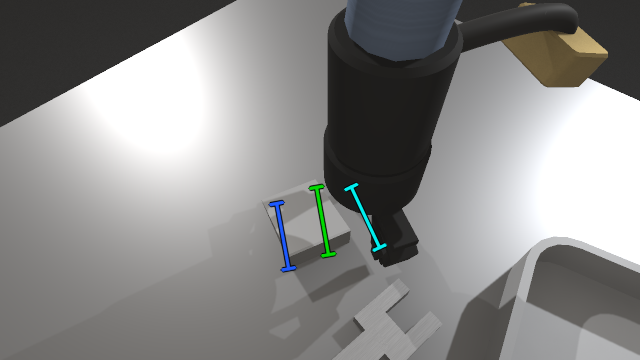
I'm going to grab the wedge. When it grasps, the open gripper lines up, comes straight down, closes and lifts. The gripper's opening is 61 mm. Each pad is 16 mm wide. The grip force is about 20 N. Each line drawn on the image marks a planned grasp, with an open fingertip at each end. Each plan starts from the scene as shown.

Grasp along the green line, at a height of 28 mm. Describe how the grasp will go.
The fingers miss it, and close on air.

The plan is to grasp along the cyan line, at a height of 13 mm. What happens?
The fingers miss it, and close on air.

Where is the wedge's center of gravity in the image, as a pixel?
(307, 225)
